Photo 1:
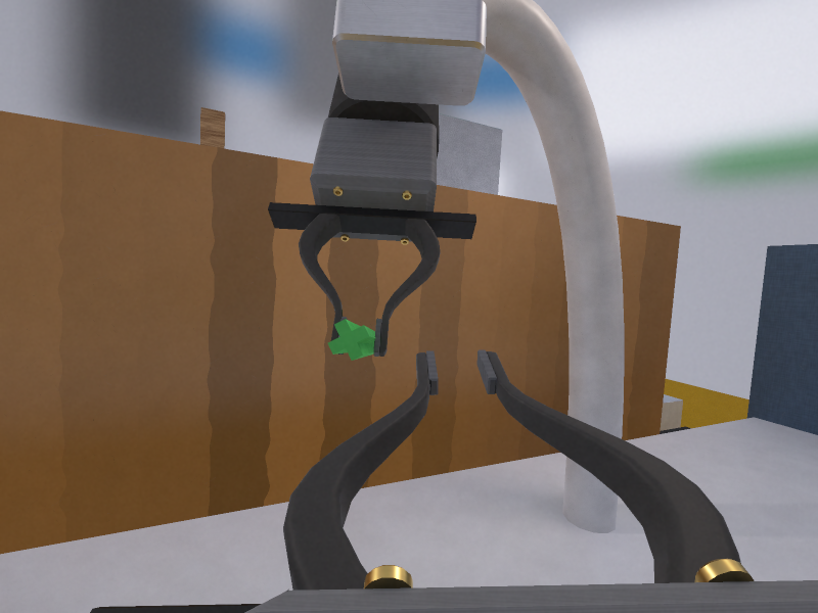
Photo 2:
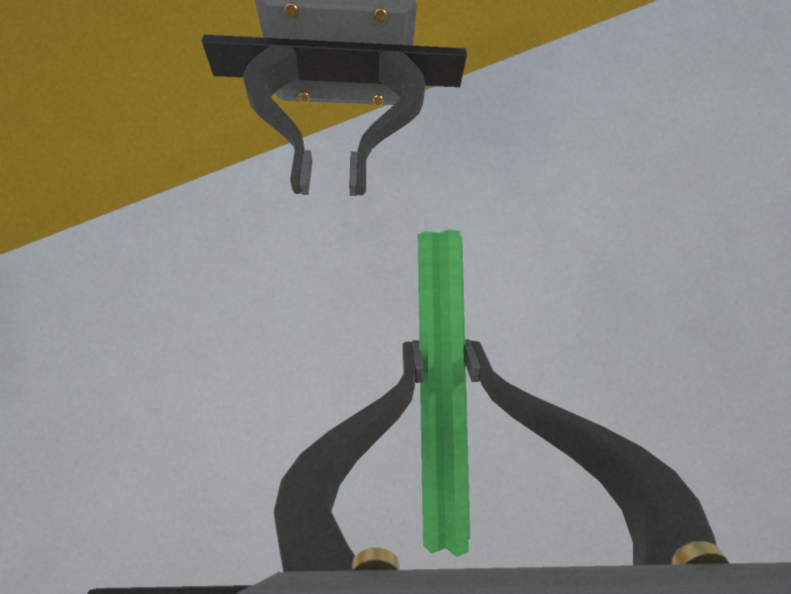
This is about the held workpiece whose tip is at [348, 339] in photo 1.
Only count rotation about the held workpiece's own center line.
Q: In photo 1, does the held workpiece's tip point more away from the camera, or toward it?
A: toward
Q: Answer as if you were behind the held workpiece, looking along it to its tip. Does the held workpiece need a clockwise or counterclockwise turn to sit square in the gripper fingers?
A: counterclockwise
